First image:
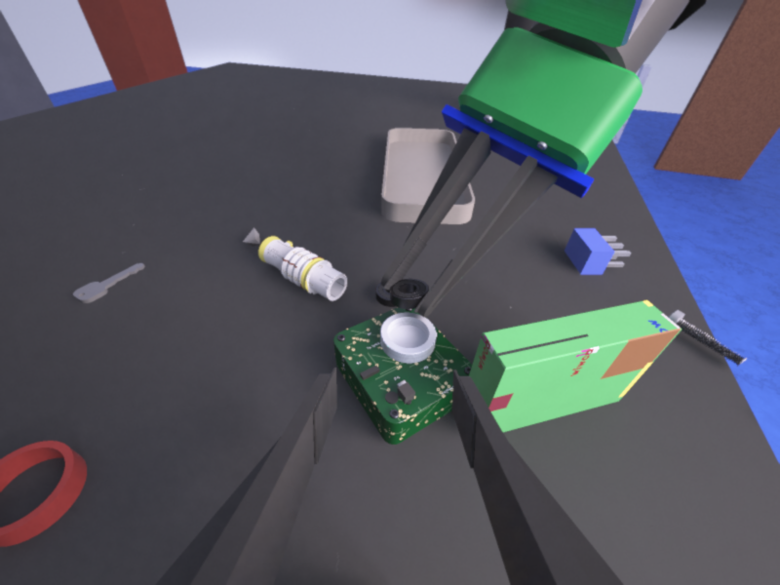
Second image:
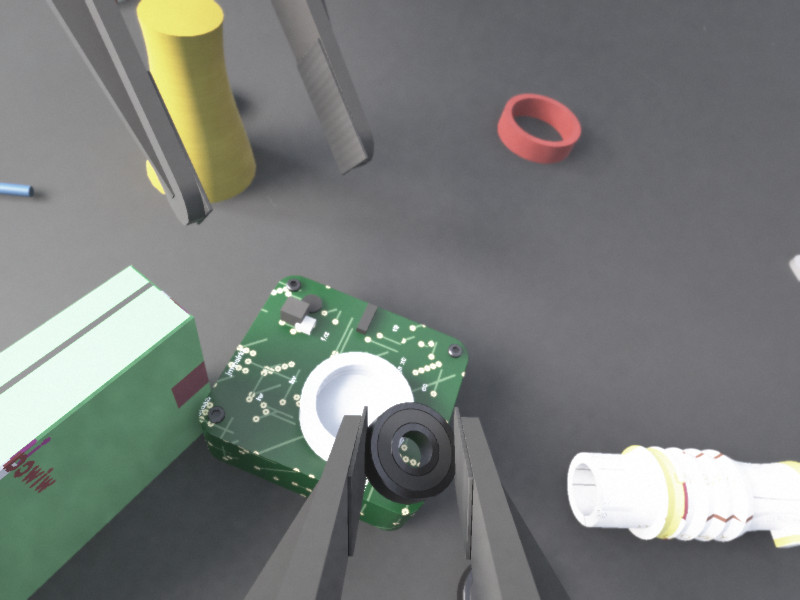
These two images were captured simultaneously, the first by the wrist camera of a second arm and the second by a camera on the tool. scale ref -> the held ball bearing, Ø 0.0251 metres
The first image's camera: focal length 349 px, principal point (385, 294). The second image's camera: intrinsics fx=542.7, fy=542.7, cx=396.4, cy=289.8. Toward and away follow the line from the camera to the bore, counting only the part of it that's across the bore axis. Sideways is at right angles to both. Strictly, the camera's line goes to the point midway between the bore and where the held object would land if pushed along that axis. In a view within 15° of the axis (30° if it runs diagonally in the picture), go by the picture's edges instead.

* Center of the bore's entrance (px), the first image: (408, 331)
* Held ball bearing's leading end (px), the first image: (409, 298)
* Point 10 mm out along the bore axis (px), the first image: (409, 320)
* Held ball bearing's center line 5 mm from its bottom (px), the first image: (409, 291)
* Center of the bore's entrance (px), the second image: (358, 402)
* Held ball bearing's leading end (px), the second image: (404, 455)
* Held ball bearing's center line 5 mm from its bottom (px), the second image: (411, 450)
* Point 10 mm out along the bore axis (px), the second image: (363, 389)
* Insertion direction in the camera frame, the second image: [-0.18, 0.56, 0.81]
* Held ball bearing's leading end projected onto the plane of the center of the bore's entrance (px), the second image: (398, 464)
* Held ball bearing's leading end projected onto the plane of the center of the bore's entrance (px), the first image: (408, 307)

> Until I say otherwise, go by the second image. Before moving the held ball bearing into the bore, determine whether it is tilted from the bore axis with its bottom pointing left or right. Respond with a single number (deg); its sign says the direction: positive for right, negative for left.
-12

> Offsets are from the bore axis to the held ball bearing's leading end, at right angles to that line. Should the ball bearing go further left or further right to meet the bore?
left

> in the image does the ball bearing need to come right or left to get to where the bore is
left

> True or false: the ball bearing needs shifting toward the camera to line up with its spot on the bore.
False

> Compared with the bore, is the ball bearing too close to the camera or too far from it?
Too close

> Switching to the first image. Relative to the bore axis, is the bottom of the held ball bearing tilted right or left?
Right

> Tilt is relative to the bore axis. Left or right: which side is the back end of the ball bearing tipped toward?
Left
